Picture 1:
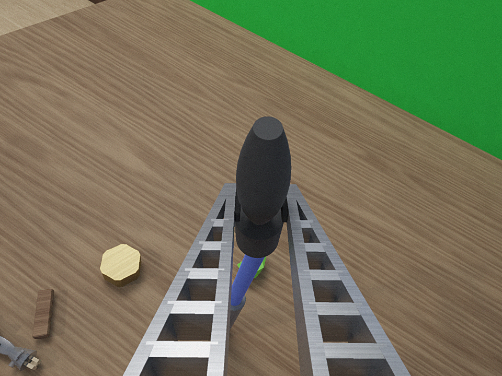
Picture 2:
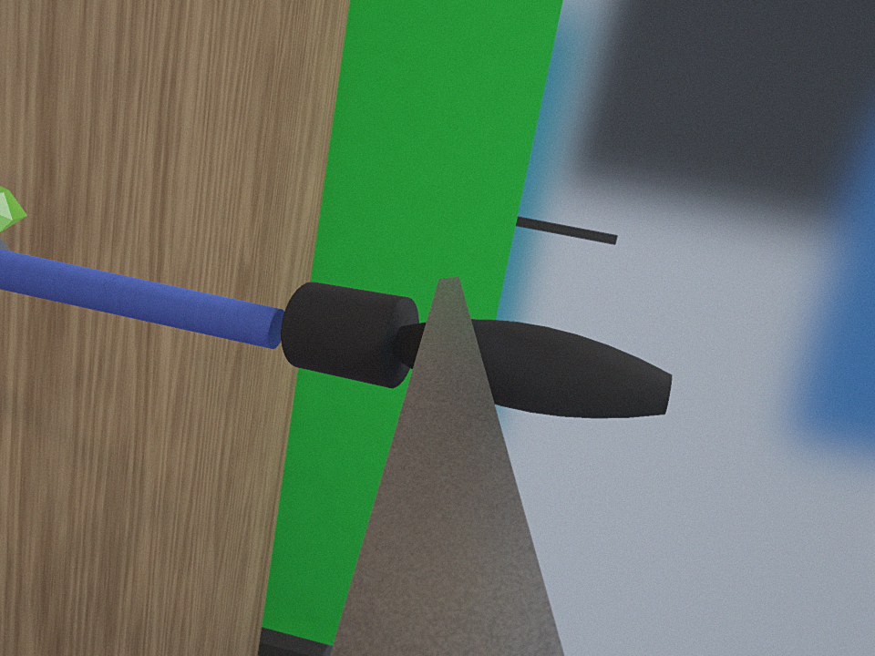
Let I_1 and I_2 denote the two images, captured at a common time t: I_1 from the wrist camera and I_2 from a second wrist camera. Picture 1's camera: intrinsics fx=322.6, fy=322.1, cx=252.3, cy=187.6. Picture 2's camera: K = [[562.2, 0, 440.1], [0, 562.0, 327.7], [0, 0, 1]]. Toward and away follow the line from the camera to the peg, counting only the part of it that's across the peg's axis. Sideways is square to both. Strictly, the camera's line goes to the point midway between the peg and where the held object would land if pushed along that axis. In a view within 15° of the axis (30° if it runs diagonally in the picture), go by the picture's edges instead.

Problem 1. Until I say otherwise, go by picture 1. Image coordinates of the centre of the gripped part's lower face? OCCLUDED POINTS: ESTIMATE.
[257, 237]
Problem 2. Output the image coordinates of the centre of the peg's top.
[259, 246]
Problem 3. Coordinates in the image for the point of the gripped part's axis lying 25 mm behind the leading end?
[259, 213]
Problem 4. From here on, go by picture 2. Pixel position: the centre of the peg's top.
[277, 329]
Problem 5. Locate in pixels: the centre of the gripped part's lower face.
[306, 324]
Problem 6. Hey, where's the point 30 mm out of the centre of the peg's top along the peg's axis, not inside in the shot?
[408, 357]
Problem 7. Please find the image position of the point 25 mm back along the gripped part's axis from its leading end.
[411, 344]
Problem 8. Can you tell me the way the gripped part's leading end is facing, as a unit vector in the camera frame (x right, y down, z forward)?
[-0.93, -0.17, 0.32]
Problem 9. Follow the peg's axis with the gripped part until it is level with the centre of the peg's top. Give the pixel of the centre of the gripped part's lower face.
[278, 318]
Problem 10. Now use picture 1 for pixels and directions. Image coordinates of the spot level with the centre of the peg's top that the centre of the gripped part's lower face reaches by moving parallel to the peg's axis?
[254, 244]
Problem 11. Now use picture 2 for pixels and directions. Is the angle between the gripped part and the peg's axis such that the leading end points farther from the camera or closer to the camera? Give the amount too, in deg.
14° farther
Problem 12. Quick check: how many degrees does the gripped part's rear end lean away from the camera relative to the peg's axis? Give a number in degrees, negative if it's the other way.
-14
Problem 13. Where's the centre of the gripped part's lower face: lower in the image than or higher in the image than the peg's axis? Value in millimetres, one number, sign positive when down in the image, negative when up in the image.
-2.3
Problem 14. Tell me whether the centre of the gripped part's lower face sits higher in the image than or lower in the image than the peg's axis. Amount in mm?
2.3 mm higher
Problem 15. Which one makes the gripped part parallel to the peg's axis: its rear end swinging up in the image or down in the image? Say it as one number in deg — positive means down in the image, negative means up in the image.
1
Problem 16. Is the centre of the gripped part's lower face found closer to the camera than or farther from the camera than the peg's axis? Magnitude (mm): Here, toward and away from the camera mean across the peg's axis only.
0.9 mm closer
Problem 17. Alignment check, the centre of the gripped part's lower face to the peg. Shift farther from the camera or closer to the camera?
Farther
